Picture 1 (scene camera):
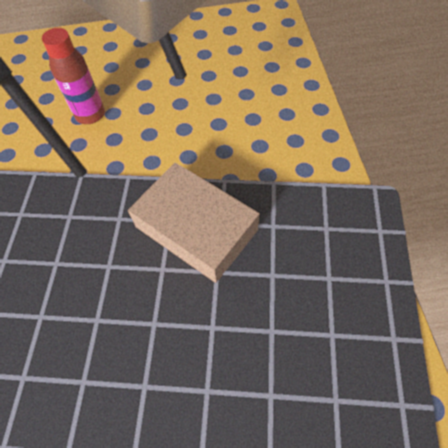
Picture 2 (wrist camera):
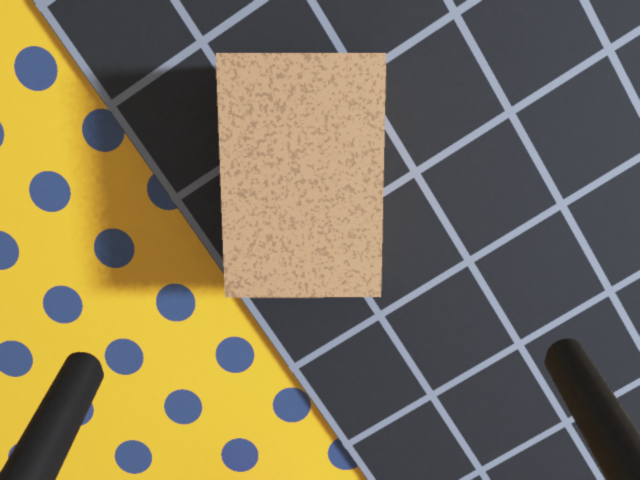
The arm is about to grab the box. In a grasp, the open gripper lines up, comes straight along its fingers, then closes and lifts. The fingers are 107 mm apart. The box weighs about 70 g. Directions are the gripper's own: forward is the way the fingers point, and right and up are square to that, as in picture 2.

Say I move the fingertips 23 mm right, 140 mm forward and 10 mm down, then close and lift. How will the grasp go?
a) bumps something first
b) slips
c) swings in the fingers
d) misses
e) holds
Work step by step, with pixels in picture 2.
Open fingertips: (255, 172) and (475, 166)
Their height above the table: 14 mm
Way in: a finger hits the box at (241, 202).
Answer: a

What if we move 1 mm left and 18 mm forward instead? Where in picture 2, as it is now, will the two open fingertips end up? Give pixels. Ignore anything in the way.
(123, 318) and (515, 307)
